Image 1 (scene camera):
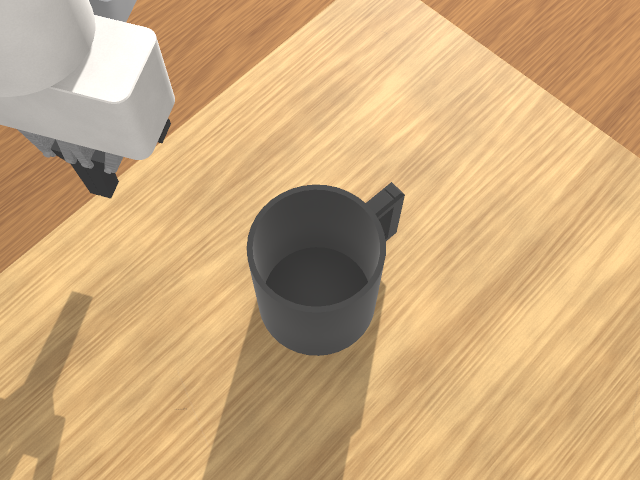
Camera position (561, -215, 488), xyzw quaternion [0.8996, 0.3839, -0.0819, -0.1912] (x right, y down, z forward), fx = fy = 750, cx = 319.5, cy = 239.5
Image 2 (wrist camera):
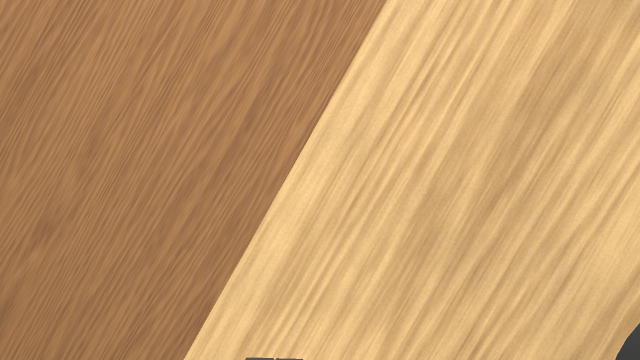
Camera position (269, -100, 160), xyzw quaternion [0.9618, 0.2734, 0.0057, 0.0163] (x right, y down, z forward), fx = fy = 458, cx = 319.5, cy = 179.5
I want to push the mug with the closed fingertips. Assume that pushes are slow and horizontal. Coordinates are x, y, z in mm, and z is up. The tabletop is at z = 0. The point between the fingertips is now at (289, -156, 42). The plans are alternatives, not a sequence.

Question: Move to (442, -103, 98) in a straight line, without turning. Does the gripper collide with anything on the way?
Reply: Yes.

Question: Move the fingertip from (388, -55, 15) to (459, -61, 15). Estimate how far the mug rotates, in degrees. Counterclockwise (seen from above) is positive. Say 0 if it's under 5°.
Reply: -47

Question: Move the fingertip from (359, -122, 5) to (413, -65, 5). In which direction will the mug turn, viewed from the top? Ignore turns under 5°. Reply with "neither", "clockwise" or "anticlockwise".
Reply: clockwise

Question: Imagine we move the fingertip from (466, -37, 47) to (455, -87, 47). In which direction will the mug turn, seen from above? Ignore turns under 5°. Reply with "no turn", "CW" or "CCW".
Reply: CW

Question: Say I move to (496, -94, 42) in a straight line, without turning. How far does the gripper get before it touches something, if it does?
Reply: About 92 mm
